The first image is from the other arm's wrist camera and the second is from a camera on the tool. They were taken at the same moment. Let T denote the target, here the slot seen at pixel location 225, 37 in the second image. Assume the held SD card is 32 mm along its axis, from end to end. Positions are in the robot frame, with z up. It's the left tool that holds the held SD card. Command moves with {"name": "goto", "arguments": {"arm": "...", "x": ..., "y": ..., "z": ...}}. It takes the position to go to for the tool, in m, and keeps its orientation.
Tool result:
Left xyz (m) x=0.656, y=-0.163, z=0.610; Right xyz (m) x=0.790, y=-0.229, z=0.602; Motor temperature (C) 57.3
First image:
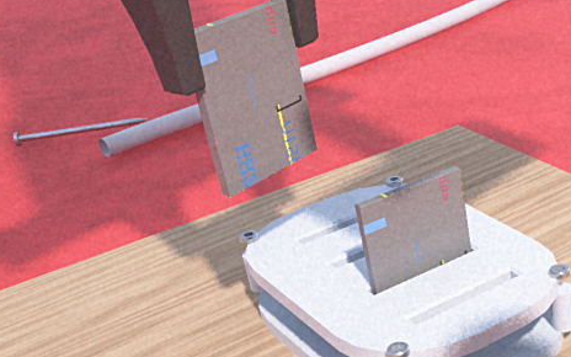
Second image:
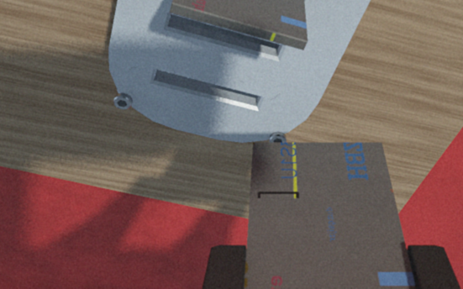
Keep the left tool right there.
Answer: {"name": "goto", "arguments": {"arm": "left", "x": 0.656, "y": -0.163, "z": 0.610}}
